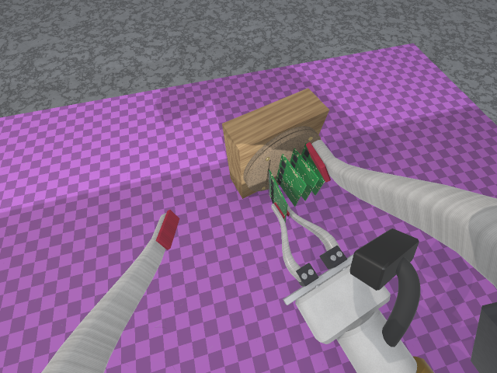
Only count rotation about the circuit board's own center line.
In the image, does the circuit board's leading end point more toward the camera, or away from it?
Away
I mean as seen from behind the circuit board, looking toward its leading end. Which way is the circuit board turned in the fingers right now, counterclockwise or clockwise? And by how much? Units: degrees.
Clockwise, 1.3°
